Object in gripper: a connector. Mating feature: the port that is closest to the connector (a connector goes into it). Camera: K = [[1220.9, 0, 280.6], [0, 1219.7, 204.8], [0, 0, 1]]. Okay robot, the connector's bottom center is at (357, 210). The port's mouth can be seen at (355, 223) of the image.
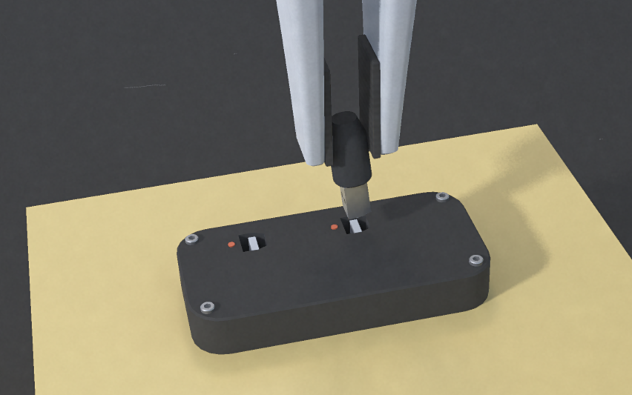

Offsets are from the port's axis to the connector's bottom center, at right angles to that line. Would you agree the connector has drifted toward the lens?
Yes
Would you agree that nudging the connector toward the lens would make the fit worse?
Yes
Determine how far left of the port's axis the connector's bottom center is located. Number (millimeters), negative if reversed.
-1
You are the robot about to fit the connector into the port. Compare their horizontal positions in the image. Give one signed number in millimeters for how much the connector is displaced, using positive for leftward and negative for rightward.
-1 mm
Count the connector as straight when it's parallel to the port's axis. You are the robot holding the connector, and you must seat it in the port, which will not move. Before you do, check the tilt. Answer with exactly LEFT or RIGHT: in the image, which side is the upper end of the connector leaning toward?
LEFT
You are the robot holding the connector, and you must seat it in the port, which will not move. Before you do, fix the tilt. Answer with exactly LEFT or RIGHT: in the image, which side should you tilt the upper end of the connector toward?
RIGHT
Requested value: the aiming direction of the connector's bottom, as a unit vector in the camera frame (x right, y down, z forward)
[0.15, 0.80, 0.58]
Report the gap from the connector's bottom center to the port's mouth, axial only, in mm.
8 mm
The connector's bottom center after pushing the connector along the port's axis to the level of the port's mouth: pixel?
(358, 230)
